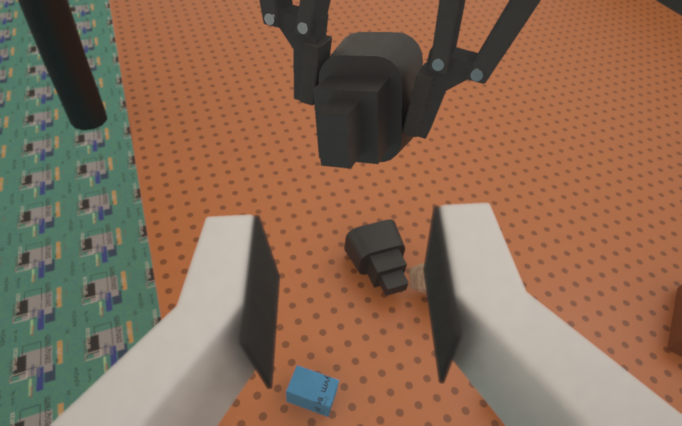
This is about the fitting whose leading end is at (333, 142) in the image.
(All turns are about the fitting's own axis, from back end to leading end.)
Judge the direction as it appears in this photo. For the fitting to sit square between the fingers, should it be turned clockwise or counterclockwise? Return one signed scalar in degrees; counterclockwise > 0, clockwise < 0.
-13
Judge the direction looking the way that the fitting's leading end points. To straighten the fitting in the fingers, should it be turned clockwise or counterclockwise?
counterclockwise
